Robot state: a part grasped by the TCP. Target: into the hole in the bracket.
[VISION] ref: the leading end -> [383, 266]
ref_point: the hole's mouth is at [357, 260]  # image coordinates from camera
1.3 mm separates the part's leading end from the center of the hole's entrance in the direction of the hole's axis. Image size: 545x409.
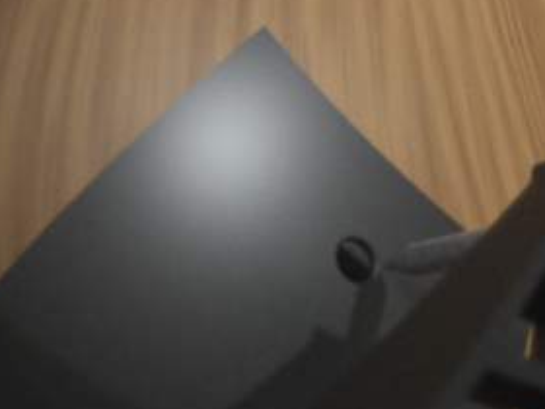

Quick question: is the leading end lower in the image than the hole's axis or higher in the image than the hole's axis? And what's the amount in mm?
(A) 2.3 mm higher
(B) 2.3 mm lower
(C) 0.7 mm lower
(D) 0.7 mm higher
B

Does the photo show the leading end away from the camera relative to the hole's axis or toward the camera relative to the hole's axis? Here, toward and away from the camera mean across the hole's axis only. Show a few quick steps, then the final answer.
Leading end at [383, 266], hole at [357, 260]
Gap along the axis ≈ 1.3 mm
Pushed straight in, it lands at [379, 267]
Its miss has a component of 18.5 px away from the camera
Scale that way ≈ 4.4 px/mm
Offset = 18.5 / 4.4 = 4.2 mm
So: away

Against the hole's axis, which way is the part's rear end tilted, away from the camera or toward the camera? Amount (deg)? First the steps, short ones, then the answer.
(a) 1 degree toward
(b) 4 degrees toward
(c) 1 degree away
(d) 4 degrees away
Leading end at [383, 266]
10 mm back along its center line: [420, 259]
If it were straight, that would be at [416, 256]
The difference has a component of 3.1 px away from the camera
At about 4.44 px/mm, that's 3.1 / 4.44 = 0.7 mm
Its rear end leans asin(0.7 / 10) = 4° that way, so its leading end points toward the camera
So: d

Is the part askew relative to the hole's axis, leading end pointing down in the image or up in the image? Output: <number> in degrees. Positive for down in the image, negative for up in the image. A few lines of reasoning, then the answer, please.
Leading end at [383, 266]
10 mm back along its center line: [420, 259]
If it were straight, that would be at [416, 256]
The difference has a component of 3.8 px down in the image
At about 5.86 px/mm, that's 3.8 / 5.86 = 0.6 mm
Its rear end leans asin(0.6 / 10) = 3° that way, so its leading end points up in the image
So: -3
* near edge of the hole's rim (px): [339, 265]
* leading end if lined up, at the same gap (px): [361, 259]
